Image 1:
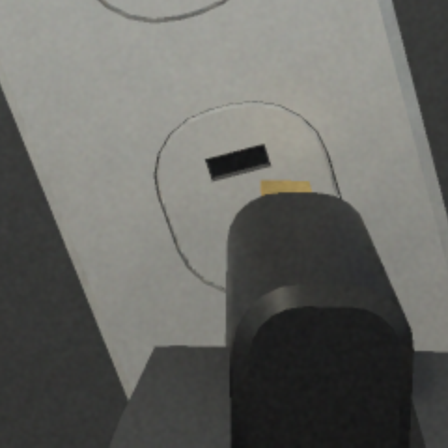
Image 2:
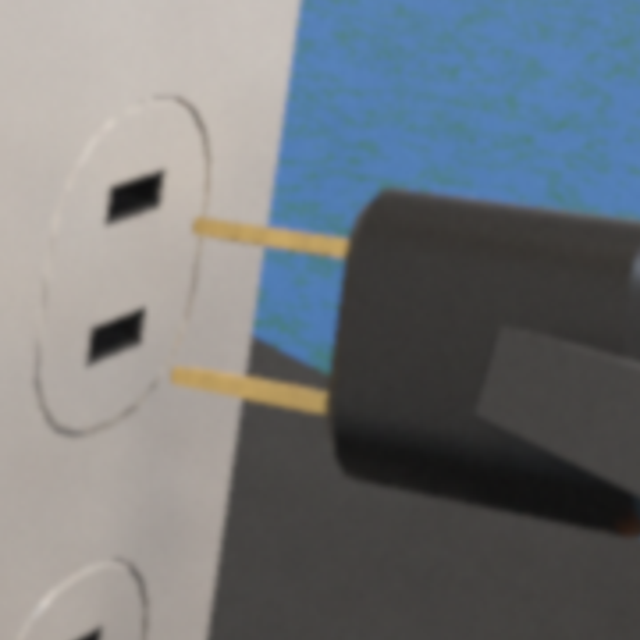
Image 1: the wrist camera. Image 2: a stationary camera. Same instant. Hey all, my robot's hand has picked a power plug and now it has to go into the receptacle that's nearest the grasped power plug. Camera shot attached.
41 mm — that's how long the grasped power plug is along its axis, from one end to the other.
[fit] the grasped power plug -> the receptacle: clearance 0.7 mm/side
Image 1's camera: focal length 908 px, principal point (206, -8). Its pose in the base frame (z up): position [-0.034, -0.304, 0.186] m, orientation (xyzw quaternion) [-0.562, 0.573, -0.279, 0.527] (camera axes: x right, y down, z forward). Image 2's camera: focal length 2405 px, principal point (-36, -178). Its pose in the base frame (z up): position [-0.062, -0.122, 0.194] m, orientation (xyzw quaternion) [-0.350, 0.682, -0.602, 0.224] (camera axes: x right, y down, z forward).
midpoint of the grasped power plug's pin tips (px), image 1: (283, 231)
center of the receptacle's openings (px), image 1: (251, 202)
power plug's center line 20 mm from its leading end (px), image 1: (298, 303)
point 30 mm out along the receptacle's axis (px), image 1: (258, 351)
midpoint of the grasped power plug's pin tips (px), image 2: (197, 301)
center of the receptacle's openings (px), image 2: (125, 267)
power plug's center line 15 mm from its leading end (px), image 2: (356, 329)
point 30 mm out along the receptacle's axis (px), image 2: (435, 385)
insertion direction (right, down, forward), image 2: [-0.77, -0.20, 0.60]
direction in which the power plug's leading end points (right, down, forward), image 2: [-0.83, -0.04, 0.56]
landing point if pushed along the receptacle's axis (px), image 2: (146, 282)
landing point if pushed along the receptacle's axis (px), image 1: (281, 209)
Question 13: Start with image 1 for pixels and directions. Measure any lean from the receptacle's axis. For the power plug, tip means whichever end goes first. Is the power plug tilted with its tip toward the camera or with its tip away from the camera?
It's tilted 10° with its tip away from the camera.
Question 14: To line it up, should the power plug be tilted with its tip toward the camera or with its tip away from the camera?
Tilt it 10° with its tip toward the camera.
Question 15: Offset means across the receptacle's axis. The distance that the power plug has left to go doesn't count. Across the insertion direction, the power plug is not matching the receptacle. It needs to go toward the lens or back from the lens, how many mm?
Toward the lens, 1.4 mm.
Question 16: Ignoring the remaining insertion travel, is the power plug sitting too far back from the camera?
Yes.
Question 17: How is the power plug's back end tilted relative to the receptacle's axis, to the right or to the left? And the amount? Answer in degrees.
right, 2°
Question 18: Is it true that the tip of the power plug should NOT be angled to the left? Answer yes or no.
yes
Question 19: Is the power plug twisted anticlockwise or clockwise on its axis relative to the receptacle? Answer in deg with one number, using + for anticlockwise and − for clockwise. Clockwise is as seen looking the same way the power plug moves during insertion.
-18
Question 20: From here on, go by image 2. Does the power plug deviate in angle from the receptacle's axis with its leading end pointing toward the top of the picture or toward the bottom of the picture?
down
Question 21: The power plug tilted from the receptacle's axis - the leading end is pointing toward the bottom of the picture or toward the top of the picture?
down
